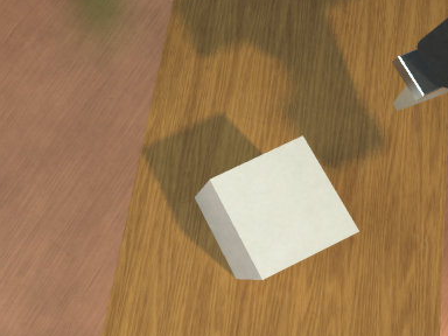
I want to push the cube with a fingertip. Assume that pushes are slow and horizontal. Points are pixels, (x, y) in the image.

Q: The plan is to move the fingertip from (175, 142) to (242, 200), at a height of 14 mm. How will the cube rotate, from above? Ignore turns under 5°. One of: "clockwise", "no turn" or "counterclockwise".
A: no turn
